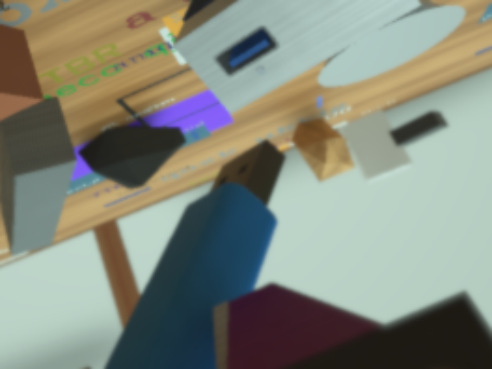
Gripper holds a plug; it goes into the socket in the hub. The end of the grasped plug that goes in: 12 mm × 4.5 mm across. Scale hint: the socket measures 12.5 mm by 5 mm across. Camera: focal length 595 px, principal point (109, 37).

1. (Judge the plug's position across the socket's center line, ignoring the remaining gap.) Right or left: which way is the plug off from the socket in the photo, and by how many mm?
Right, 5.0 mm
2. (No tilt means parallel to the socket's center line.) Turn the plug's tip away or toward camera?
away
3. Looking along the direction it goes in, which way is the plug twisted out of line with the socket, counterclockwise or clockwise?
It's twisted 10° counterclockwise out of line.
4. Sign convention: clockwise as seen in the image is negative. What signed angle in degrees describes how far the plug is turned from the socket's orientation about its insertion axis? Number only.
10
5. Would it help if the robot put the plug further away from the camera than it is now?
No
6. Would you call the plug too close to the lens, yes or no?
No
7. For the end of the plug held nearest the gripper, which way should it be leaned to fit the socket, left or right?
right
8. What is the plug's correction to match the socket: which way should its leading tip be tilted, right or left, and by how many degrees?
Left, 10 degrees
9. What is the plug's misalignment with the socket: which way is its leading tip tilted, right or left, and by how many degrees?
Right, 10 degrees
